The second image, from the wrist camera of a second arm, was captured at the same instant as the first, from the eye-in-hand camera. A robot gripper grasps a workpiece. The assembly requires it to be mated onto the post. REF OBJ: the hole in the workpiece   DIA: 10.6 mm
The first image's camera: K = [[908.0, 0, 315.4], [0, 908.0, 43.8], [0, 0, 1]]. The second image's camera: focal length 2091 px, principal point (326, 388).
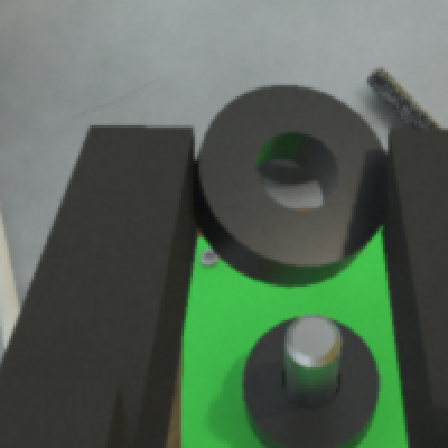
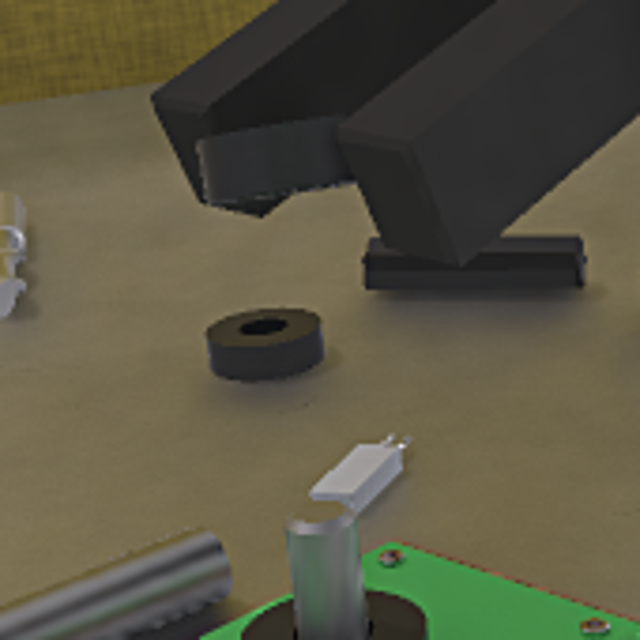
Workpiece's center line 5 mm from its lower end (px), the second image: (303, 148)
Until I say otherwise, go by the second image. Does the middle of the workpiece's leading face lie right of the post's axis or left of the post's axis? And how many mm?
3.6 mm right
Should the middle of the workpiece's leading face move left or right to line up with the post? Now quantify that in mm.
3.6 mm left
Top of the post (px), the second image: (318, 511)
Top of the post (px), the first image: (313, 337)
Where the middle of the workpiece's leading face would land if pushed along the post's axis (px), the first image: (283, 341)
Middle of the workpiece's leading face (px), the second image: (309, 189)
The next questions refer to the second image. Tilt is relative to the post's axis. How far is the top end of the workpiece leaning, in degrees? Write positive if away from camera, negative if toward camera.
+16°
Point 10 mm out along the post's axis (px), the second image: (309, 439)
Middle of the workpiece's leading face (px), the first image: (283, 195)
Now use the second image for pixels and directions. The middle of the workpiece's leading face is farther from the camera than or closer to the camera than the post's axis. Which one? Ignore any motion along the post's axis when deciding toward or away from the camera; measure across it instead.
Closer
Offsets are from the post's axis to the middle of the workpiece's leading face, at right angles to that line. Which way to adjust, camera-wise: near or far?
Far.
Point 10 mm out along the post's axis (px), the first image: (315, 309)
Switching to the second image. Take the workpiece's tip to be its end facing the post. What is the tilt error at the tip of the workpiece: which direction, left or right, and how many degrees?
Right, 2°
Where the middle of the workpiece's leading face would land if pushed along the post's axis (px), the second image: (348, 519)
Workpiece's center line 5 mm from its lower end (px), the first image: (292, 179)
